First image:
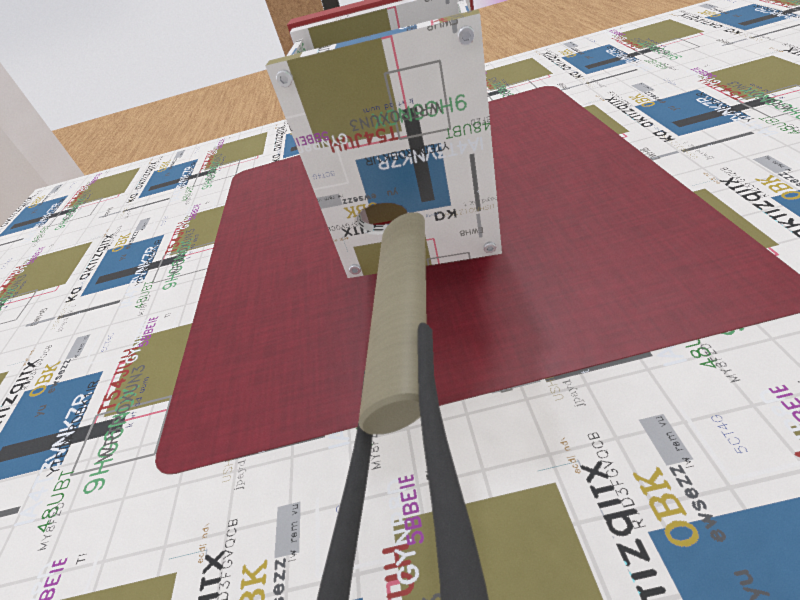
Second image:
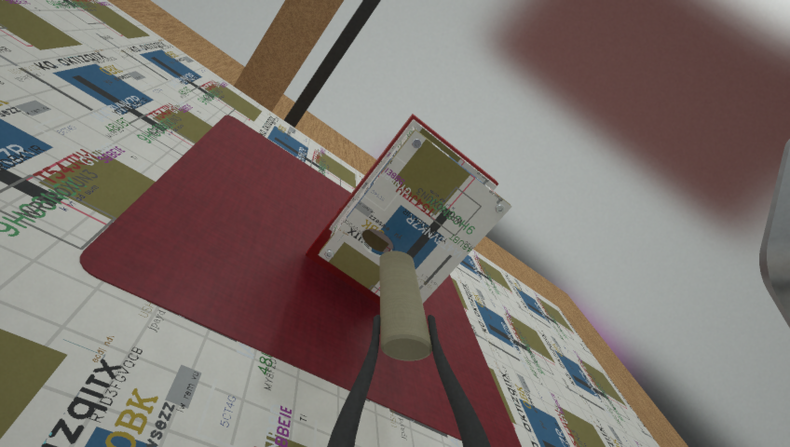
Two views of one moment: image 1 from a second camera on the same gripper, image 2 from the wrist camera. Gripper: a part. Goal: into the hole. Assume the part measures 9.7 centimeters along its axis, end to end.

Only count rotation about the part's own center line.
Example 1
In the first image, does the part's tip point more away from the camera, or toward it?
away
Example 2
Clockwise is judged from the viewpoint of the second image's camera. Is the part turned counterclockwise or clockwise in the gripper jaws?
clockwise
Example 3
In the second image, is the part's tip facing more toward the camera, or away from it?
away
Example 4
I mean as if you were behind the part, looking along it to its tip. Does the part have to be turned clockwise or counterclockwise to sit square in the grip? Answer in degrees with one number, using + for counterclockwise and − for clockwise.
8
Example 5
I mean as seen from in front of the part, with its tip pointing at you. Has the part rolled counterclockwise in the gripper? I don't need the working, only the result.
yes
